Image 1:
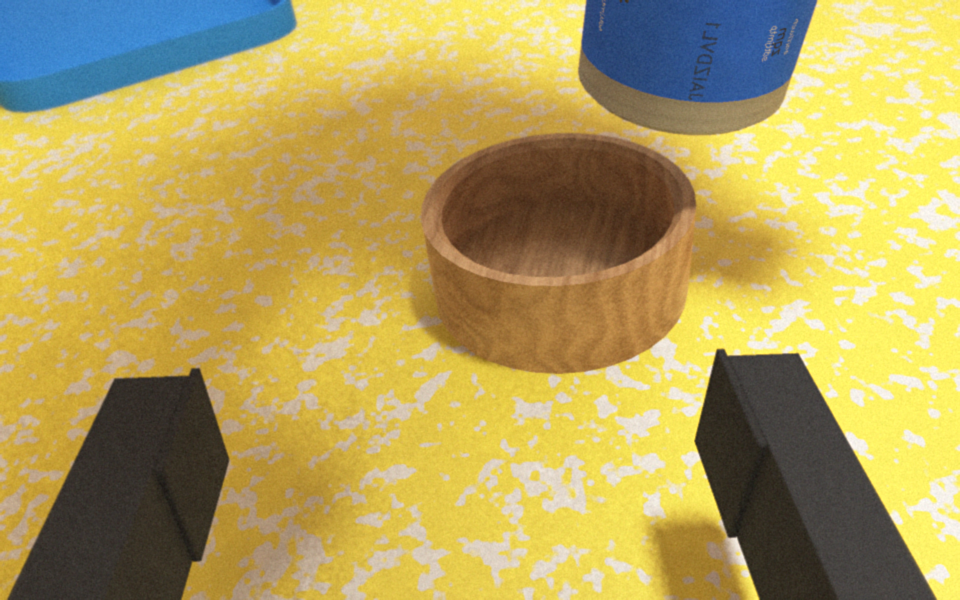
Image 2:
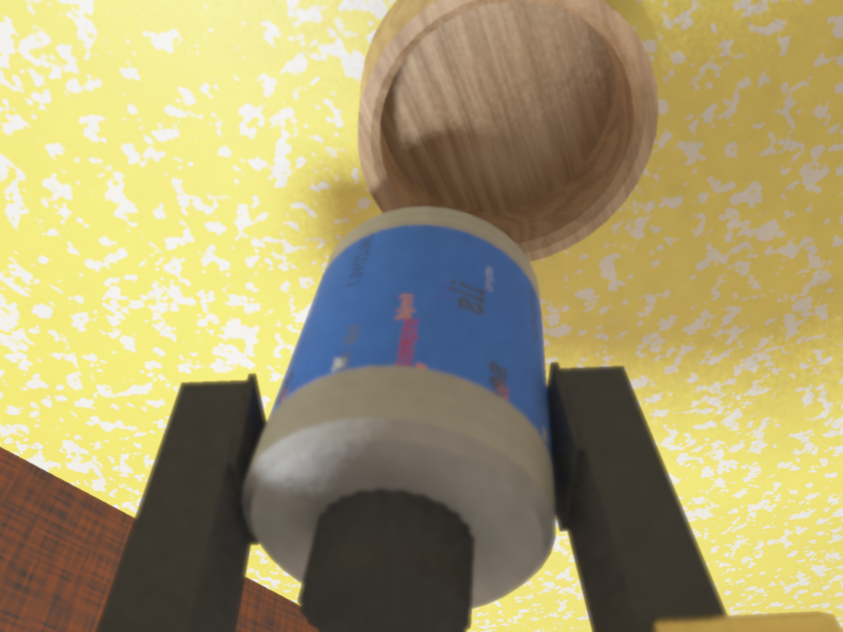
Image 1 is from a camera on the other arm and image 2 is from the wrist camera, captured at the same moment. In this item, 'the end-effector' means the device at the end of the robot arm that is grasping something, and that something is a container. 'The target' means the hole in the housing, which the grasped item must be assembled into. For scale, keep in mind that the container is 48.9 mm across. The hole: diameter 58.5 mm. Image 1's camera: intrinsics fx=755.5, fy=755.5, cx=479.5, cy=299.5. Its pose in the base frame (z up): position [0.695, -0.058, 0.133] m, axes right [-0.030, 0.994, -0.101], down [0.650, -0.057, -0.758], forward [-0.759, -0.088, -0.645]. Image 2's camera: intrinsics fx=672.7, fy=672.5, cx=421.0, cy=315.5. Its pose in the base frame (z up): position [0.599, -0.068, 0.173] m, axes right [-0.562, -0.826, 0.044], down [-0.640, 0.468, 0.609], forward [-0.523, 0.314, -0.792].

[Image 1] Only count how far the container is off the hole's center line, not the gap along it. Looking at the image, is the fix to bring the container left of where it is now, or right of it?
The fix is to bring it left.
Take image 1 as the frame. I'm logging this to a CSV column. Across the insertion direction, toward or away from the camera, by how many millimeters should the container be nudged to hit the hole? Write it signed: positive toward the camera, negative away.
16
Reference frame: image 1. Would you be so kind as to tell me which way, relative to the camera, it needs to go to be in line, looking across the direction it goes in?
Toward the camera
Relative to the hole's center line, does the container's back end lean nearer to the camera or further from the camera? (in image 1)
Nearer
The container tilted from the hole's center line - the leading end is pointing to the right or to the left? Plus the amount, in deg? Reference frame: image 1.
7.3° left
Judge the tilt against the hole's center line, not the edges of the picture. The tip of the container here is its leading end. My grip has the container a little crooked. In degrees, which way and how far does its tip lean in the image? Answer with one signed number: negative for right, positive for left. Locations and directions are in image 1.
7.3°
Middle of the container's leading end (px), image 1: [678, 84]
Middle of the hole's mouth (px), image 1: [555, 199]
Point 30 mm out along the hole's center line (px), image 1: [550, 87]
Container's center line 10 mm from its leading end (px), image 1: [686, 45]
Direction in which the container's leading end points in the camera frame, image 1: [-0.02, 0.71, 0.70]
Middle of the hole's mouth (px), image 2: [507, 141]
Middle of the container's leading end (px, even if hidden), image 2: [430, 298]
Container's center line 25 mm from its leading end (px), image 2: [419, 372]
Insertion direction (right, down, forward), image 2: [-0.04, -0.61, 0.79]
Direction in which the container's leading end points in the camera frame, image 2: [0.10, -0.61, 0.79]
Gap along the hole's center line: 22 mm
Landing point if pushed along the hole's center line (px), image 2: [425, 246]
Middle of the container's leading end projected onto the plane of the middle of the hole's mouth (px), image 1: [672, 164]
